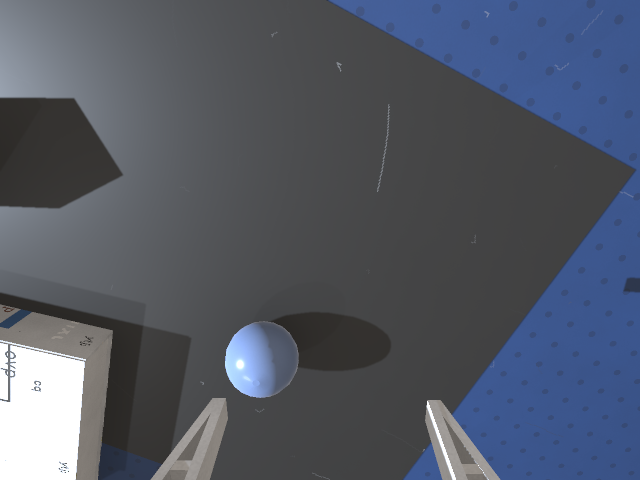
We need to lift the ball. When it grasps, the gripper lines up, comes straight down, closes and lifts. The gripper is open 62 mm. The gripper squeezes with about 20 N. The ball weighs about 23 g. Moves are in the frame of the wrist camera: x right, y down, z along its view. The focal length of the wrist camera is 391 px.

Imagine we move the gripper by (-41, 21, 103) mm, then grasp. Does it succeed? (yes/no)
yes

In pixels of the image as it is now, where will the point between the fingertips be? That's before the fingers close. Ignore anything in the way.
(252, 367)

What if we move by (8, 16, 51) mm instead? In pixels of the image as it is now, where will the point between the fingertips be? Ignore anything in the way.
(343, 395)

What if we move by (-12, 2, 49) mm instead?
(295, 365)

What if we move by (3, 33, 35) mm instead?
(332, 453)

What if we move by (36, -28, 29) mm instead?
(419, 304)

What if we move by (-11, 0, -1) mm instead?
(290, 410)

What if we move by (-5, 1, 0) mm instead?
(309, 411)

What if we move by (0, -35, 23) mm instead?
(324, 288)

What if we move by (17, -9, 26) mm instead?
(370, 355)
